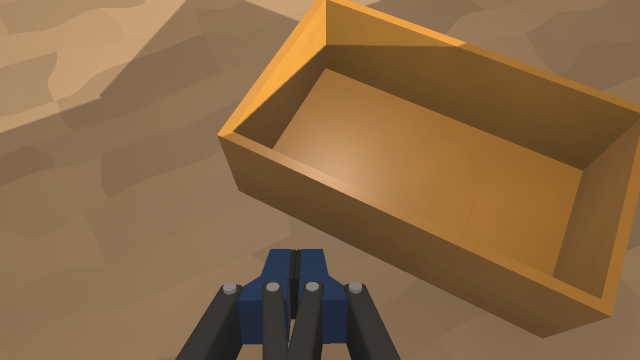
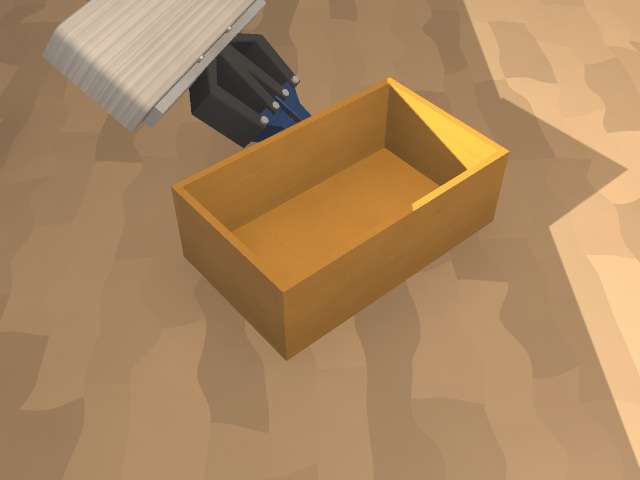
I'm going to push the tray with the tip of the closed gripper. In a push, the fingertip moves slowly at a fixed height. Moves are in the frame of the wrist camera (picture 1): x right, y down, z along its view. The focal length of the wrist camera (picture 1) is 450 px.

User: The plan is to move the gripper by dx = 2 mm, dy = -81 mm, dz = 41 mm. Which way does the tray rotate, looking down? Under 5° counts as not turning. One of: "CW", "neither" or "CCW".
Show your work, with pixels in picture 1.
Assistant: The push goes from (297, 269) to (305, 94).
In picture 1, it goes mostly up.
The center of mass is at (423, 161). Projected to the push's height, it's at (420, 169).
The push's line passes left of the center of mass.
Pushing up, left of the center of mass, turns it clockwise.
Answer: CW

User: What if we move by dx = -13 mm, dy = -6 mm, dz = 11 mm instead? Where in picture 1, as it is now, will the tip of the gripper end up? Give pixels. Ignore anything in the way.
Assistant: (268, 250)

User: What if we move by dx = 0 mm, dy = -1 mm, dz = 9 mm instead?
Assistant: (298, 262)
